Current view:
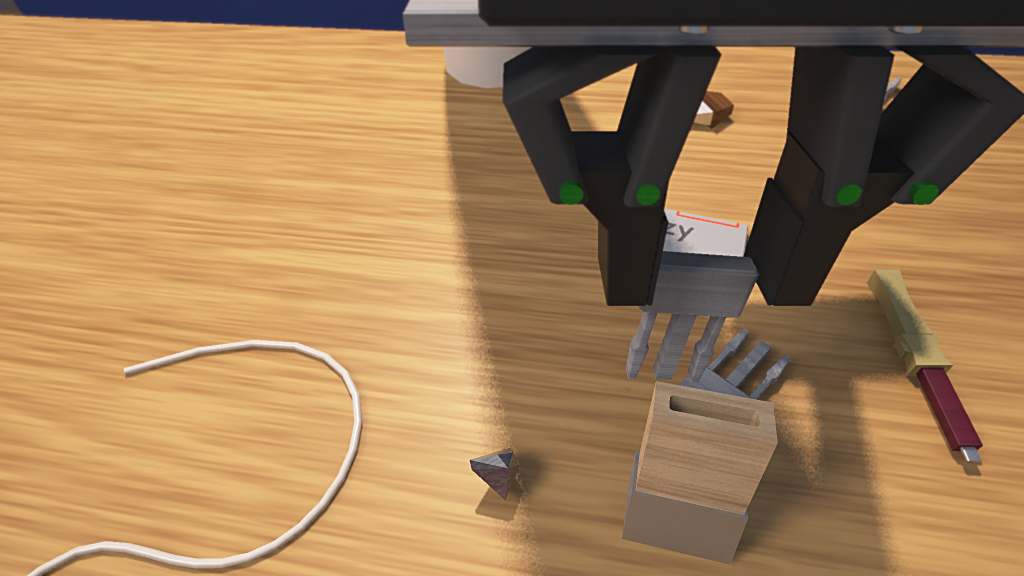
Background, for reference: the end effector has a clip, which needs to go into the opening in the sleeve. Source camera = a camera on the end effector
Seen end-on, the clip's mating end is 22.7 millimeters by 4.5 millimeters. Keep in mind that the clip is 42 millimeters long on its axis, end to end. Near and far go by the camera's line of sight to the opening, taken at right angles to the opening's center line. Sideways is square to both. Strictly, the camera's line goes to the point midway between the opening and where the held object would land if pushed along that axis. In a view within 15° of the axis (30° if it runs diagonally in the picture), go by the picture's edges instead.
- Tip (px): (661, 374)
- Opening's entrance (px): (713, 410)
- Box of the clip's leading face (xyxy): [625, 367, 698, 383]
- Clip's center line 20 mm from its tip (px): (680, 324)
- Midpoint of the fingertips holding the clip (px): (699, 280)
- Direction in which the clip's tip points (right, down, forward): [-0.09, 0.76, 0.64]
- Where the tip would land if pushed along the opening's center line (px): (660, 378)
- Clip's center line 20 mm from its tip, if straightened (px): (673, 323)
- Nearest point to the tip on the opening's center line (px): (714, 406)

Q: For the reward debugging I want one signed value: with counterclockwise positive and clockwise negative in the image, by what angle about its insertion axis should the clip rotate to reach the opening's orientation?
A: -14°

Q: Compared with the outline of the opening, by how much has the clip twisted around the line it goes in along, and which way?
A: Anticlockwise, 14°.

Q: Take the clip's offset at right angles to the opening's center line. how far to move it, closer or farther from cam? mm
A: closer, 5.7 mm

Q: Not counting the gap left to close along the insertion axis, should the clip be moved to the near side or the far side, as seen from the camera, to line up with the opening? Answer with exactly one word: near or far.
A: near

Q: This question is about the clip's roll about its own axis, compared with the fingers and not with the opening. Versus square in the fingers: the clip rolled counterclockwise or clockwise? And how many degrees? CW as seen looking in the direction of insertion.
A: 0°

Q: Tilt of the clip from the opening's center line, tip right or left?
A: Left

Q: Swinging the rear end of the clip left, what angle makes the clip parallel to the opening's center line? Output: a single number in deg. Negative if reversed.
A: 5
